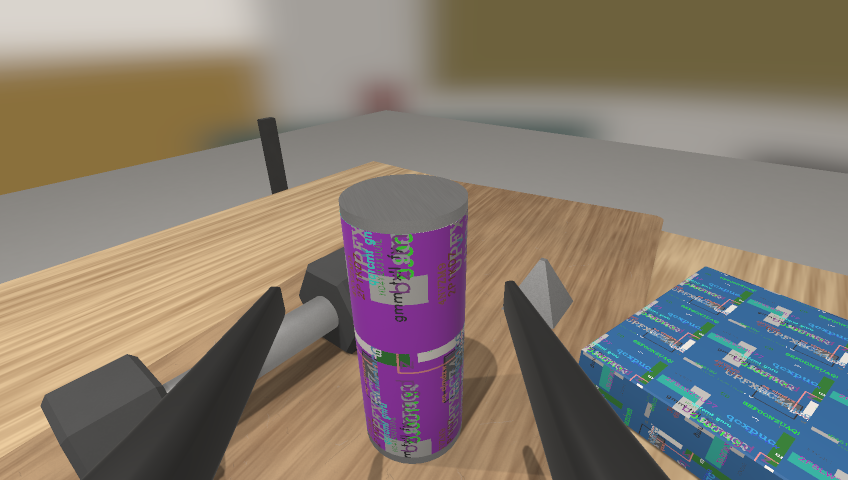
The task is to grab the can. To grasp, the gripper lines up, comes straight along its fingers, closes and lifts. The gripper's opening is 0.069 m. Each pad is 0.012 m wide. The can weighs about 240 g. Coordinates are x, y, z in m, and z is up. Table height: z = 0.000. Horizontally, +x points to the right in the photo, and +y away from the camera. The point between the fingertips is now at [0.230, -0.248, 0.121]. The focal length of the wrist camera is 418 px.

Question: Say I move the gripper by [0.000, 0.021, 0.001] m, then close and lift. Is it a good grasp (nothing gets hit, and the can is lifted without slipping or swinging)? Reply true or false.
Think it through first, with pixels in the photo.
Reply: Open fingertips: [300, 263] and [494, 258]
Their height above the table: 0.121 m
Way in: clear.
Between the pads: nothing. They close 0.006 m short of it.
Answer: false
